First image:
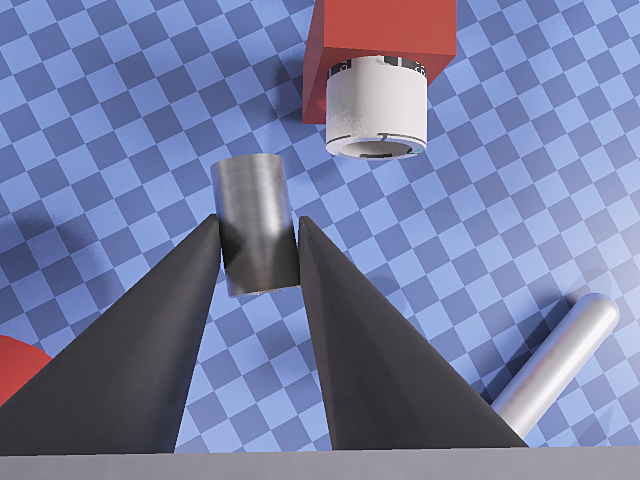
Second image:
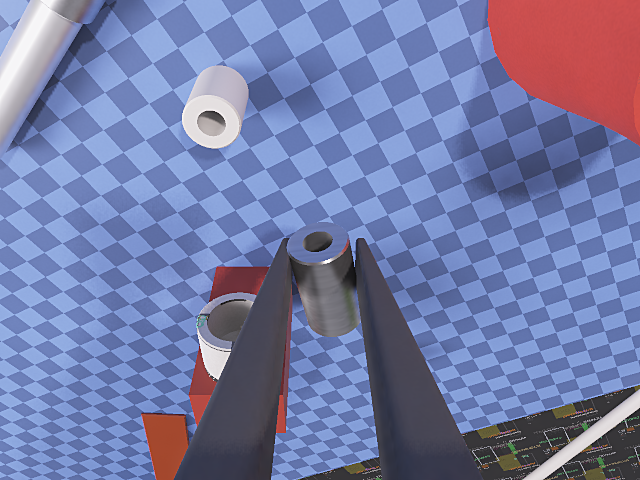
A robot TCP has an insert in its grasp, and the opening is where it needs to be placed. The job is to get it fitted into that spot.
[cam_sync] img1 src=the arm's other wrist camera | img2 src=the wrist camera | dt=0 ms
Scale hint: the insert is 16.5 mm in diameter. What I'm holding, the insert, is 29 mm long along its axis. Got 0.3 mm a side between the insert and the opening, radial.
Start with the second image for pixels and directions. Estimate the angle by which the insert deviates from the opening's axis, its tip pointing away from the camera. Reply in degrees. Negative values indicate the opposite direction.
1
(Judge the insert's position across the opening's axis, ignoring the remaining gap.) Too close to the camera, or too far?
Too close.
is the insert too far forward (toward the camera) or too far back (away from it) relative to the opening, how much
too far forward, 5.7 mm
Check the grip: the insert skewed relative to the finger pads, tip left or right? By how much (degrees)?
Right, 10°
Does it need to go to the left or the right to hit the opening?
left
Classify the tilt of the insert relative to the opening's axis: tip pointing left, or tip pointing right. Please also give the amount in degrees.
Right, 10°
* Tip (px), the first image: (246, 164)
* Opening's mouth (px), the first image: (375, 150)
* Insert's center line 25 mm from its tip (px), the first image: (263, 274)
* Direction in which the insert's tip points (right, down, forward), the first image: [-0.16, -0.98, 0.08]
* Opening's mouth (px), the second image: (235, 319)
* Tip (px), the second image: (334, 314)
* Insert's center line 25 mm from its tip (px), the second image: (320, 252)
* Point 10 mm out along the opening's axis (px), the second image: (232, 295)
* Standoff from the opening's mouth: 5.2 mm
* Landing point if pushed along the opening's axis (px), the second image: (334, 326)
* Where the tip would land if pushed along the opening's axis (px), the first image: (247, 141)
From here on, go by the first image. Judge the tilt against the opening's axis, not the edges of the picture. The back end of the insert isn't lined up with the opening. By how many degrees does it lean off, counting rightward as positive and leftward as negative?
+10°
